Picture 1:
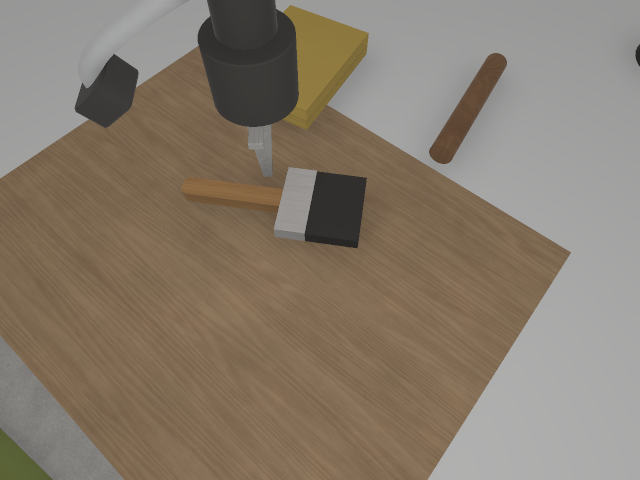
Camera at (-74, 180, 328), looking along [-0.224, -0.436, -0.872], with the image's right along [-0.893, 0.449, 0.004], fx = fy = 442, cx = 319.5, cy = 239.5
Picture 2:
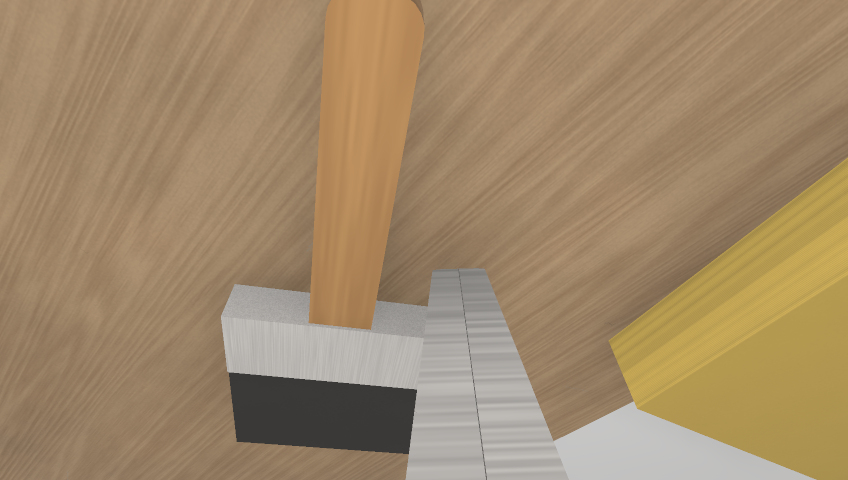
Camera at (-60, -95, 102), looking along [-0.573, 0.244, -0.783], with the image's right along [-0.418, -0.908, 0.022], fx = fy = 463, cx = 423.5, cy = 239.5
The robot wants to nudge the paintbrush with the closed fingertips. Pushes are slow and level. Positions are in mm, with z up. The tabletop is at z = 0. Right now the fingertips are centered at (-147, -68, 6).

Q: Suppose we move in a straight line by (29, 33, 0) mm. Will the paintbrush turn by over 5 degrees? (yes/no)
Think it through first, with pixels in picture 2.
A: The push goes from (457, 276) to (303, 245).
In picture 2, it goes mostly left.
The center of mass is at (339, 333).
The push's line passes above the center of mass.
Pushing left, above the center of mass, turns it counterclockwise.
Answer: yes
